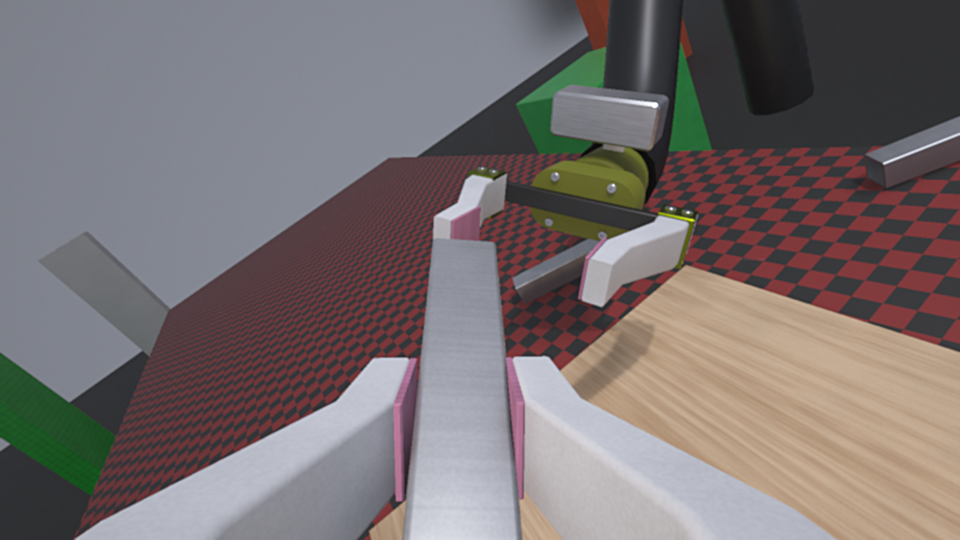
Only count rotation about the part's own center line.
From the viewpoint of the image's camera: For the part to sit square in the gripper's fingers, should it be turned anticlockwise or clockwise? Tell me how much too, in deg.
anticlockwise, 5°

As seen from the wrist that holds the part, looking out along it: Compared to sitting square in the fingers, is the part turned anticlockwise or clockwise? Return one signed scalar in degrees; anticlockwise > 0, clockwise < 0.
-5
